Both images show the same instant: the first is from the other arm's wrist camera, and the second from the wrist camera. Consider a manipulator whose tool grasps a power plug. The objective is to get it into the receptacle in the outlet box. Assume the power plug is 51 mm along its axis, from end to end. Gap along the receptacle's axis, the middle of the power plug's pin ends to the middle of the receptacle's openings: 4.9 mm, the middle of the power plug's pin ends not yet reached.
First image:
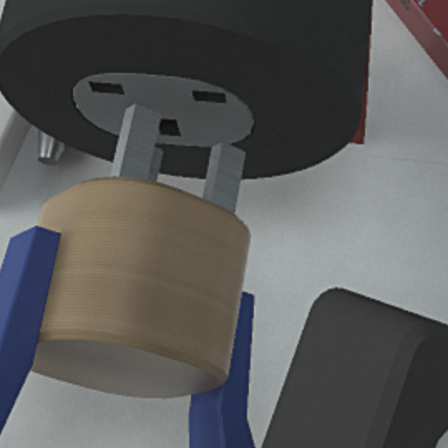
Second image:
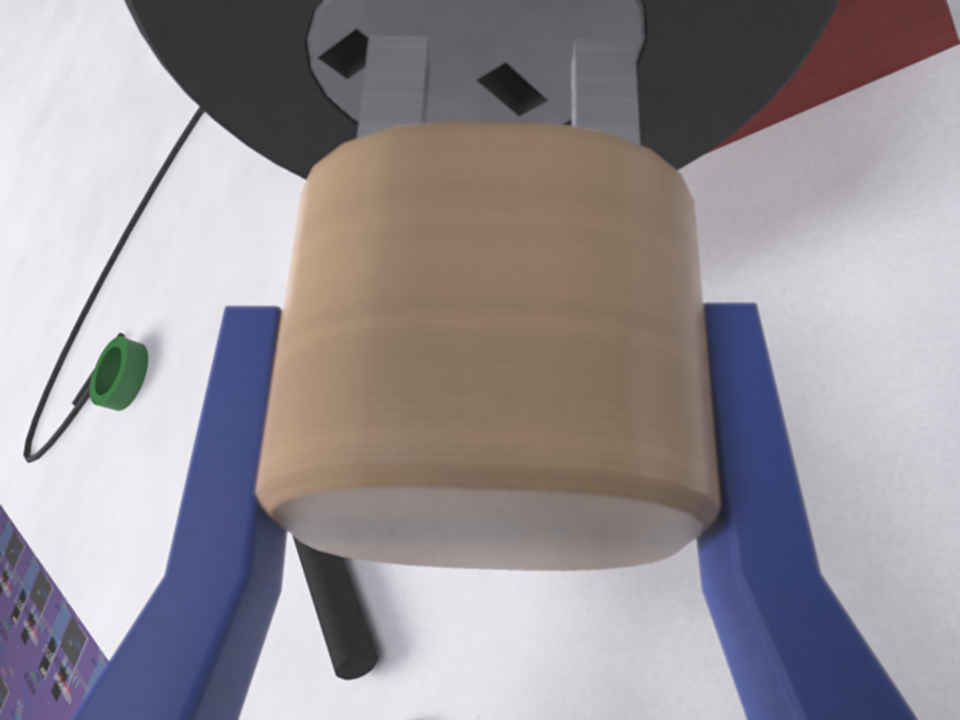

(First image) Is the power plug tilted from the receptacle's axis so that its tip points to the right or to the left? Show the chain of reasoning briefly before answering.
Tip at x=164, y=141
50 mm back along its center line: x=116, y=363
If it were straight, that would be at x=123, y=365
The difference has a component of 6.8 px to the left
At about 5.05 px/mm, that's 6.8 / 5.05 = 1.3 mm
Its rear end leans asin(1.3 / 50) = 1° that way, so its tip points to the right
So: Right
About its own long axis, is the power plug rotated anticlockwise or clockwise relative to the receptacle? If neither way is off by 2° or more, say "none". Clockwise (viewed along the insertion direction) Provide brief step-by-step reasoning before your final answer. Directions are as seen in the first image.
Across its tip, its midline runs from x=108, y=117 to x=216, y=163
Matched to the receptacle, that would run from x=101, y=134 to x=227, y=148
So it's rolled about 39° clockwise
So: Clockwise
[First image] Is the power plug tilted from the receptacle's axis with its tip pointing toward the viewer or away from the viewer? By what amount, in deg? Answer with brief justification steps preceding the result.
If it were straight, the power plug would be seen about 66° from end-on
It's seen about 65° from end-on
Its rear end leans 66 - 65 = 1° toward the viewer, so its tip points away from the viewer
So: Away, 1°
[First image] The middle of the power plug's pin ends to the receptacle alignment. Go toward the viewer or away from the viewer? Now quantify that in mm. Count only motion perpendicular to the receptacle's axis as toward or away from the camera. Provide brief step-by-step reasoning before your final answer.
The first image: tip at x=164, y=141, receptacle at x=163, y=112
The second image: tip at x=500, y=107, receptacle at x=474, y=56
Let g be the gap along the axis, d the offset away from the first image's camera, and s the offset to the right in the first image
s ≈ 1.2 mm
In the first image it looks 6.3 mm out along the axis: 0.9 g + 0.43 d = 6.3
In the second image it looks 3.2 mm across the axis (right is positive): 0.49 d + 0.87 s = 3.2
Solving: g = 4.9 mm, d = 4.4 mm
So: Toward, 4.4 mm
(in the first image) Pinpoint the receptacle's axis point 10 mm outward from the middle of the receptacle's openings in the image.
x=156, y=153
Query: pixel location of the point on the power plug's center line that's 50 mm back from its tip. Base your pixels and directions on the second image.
x=486, y=523
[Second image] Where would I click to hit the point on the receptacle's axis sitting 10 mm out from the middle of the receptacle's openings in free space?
x=473, y=123
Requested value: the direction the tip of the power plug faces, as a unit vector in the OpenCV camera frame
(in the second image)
[0.04, -0.92, 0.39]
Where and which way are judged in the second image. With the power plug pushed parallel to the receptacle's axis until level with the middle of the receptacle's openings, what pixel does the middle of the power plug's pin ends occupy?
x=500, y=76
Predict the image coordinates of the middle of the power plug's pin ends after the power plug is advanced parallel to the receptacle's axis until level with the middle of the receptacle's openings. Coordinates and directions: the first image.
x=168, y=121
